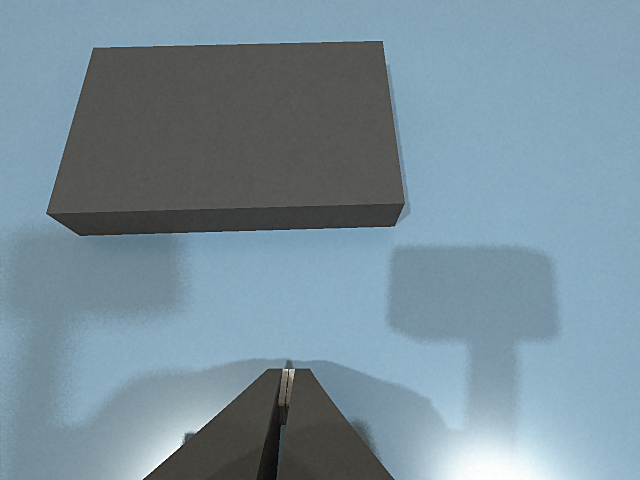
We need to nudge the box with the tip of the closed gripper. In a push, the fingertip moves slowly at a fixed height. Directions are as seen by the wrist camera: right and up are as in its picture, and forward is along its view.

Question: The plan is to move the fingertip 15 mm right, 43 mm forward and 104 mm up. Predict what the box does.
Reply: It slides, and turns counterclockwise by about 35° (seen from above).
